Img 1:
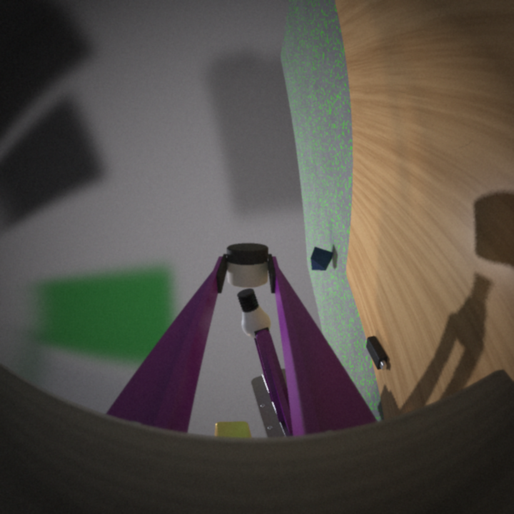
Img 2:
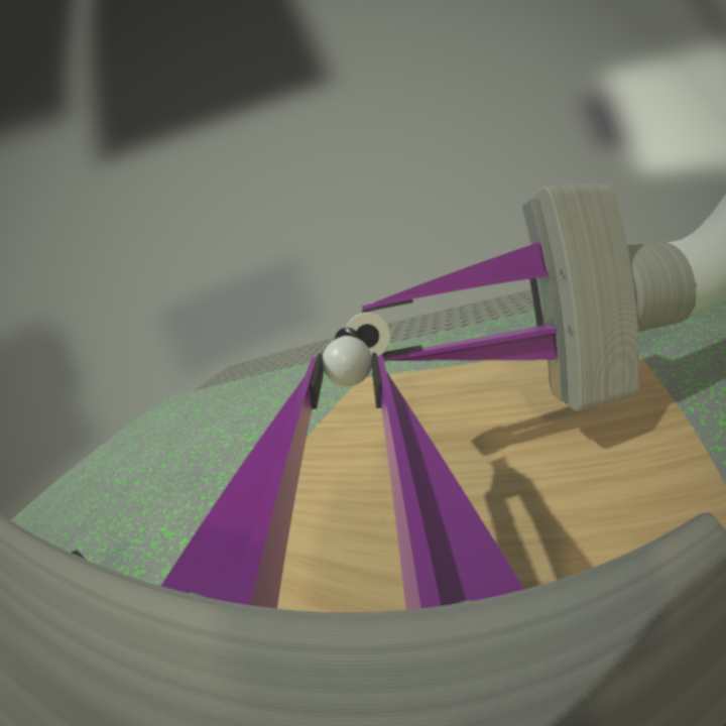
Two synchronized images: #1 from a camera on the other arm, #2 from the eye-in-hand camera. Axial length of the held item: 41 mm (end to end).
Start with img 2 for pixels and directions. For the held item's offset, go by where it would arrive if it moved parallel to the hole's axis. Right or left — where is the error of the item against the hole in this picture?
Left
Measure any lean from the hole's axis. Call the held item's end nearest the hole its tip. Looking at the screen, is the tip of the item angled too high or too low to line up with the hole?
Too high
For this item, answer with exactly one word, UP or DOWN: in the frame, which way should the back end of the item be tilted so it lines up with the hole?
UP
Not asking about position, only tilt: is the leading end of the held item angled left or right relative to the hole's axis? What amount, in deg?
3 degrees left
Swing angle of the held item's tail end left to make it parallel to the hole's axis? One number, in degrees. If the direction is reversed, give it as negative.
3
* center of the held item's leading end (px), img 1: [245, 292]
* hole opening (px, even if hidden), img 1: [247, 280]
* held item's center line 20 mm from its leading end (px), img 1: [252, 314]
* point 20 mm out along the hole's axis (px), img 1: [248, 306]
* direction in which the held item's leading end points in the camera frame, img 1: [-0.29, -0.93, -0.23]
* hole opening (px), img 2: [367, 336]
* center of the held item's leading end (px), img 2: [346, 338]
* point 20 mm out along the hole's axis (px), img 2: [367, 339]
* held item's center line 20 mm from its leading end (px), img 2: [347, 353]
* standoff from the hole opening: 13 mm
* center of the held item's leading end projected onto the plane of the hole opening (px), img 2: [348, 336]
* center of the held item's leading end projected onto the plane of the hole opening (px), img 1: [244, 275]
